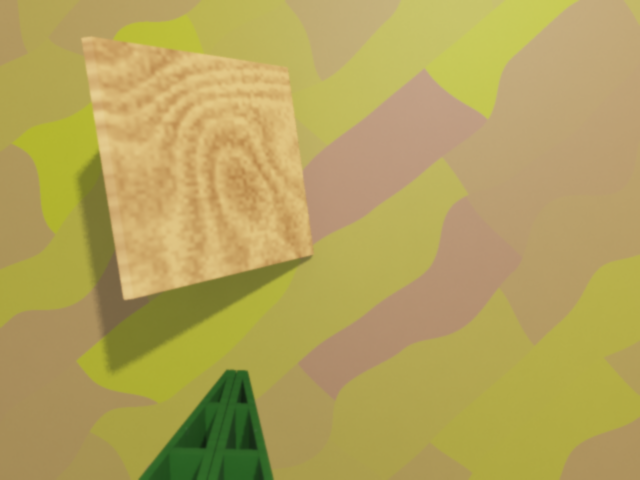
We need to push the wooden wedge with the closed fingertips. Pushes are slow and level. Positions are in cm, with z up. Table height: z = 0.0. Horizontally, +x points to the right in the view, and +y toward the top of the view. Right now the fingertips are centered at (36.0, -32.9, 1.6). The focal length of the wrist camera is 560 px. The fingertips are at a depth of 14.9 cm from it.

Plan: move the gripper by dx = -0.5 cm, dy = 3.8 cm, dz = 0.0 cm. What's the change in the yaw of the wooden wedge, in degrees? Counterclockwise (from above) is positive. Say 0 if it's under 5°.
0

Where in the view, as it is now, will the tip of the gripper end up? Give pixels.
(215, 254)

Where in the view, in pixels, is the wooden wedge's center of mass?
(202, 171)

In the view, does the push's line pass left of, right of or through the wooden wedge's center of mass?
Through it
